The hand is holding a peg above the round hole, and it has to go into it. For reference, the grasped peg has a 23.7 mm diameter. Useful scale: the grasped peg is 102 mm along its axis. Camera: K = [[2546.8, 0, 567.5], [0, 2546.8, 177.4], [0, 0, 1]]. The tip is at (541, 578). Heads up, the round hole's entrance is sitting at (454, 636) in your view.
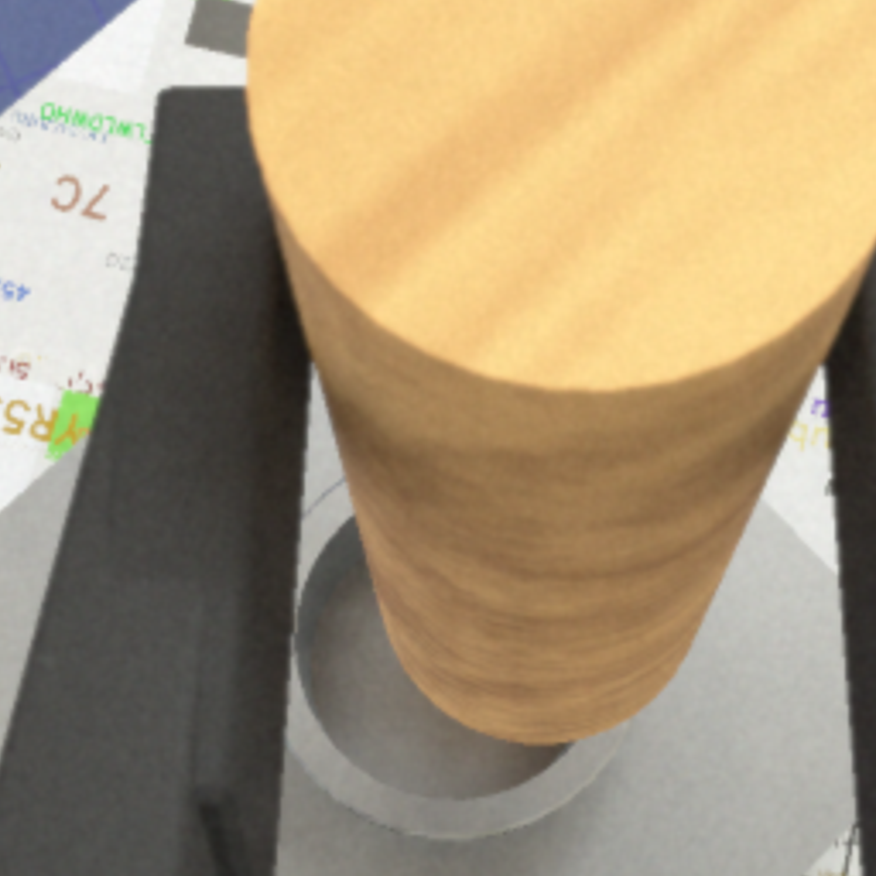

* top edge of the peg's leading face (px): (542, 420)
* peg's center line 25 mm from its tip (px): (547, 508)
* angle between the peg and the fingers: 71°

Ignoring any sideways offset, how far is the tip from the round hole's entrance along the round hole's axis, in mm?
Unclear from nearly end-on: roughly 21 to 45 mm. A look from the side would help.
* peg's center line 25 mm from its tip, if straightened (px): (559, 535)
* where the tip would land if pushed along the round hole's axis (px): (521, 626)

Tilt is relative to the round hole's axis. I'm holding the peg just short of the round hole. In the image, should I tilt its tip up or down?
Up

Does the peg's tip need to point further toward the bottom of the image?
No

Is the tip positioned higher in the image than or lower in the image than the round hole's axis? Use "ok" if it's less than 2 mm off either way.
ok

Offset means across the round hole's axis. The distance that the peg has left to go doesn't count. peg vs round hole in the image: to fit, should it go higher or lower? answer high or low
low

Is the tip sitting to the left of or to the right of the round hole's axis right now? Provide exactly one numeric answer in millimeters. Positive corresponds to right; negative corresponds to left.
6

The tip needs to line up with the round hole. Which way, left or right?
left

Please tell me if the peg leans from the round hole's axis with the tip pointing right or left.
right

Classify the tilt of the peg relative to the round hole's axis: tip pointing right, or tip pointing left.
right
